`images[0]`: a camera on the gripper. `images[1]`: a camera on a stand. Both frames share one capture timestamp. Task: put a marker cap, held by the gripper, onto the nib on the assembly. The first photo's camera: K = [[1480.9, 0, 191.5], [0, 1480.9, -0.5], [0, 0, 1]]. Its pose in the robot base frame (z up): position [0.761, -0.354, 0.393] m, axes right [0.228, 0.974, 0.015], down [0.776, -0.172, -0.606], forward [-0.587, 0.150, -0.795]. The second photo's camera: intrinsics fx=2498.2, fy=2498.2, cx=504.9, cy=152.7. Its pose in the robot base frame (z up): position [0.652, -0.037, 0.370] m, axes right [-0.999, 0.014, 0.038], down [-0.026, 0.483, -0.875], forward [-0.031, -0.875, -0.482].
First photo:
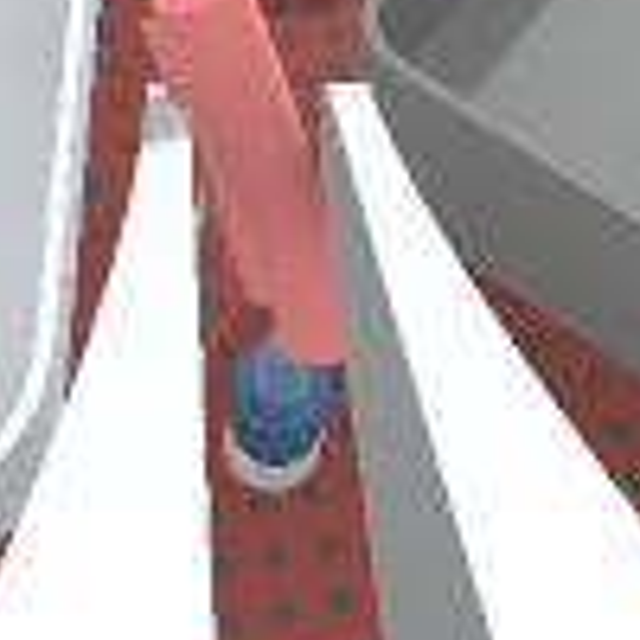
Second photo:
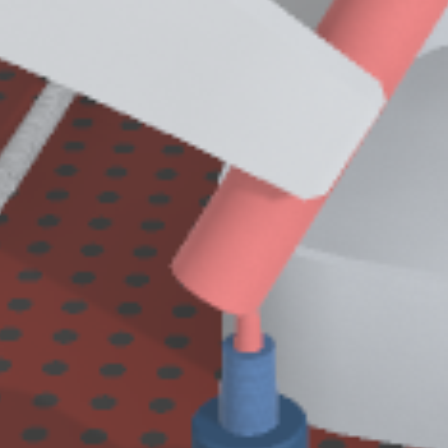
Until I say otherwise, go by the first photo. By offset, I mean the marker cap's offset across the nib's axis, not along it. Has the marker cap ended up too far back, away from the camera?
No

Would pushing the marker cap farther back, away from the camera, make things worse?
No

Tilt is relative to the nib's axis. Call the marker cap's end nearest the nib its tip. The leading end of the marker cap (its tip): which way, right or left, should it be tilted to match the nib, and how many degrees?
Left, 25°

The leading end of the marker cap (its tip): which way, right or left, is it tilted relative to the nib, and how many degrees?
Right, 25°

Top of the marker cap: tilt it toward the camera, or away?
Toward

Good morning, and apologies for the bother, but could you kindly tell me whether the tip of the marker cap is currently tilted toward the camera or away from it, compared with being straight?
Toward

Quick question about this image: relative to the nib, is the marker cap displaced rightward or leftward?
It's displaced rightward.

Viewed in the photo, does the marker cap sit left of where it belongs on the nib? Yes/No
No
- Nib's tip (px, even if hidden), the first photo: [289, 327]
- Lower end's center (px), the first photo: [330, 336]
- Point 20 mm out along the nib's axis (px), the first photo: [299, 263]
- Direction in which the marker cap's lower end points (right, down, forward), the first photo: [0.32, 0.86, 0.40]
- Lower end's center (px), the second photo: [212, 290]
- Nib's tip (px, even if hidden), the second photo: [247, 294]
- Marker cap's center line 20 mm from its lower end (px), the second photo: [291, 162]
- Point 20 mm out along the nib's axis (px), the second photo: [245, 161]
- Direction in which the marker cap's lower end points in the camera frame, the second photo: [-0.53, 0.83, 0.19]
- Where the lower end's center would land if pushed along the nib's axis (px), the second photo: [212, 312]
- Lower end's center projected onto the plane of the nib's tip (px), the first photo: [328, 346]
